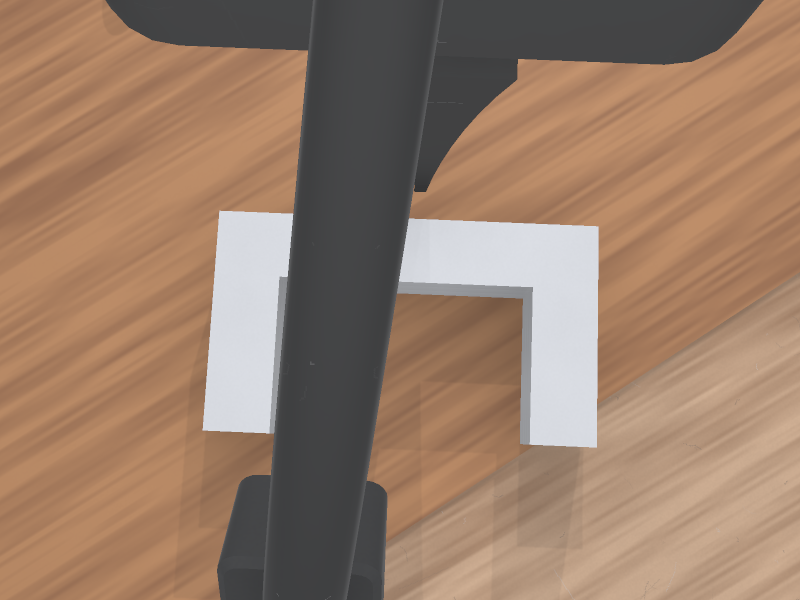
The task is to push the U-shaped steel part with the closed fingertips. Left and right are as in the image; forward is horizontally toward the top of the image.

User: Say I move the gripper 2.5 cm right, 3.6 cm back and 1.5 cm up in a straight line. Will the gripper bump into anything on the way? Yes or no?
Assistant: Yes
